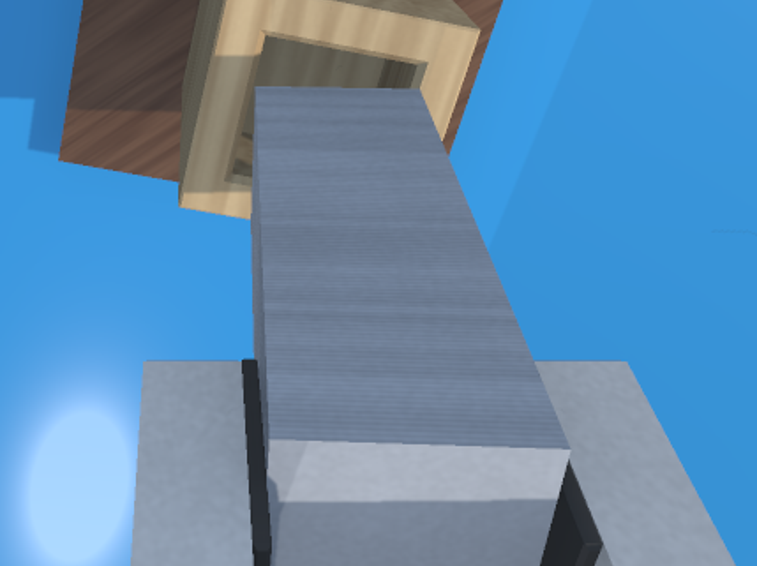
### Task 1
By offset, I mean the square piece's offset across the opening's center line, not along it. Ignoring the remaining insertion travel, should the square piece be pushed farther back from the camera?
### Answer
No.
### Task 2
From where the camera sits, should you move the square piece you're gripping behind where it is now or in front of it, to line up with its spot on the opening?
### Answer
In front
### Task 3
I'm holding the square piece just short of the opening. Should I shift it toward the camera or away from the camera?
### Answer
I should shift it toward the camera.
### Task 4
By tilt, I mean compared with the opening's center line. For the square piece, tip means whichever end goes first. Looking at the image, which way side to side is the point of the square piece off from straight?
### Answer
Right
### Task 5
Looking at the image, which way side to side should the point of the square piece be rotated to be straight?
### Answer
Left
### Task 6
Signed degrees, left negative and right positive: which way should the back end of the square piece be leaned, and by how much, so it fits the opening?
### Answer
+4°
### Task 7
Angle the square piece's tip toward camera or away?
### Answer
away
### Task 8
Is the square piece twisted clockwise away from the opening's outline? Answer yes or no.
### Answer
No
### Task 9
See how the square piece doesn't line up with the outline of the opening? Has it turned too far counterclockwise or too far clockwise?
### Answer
counterclockwise
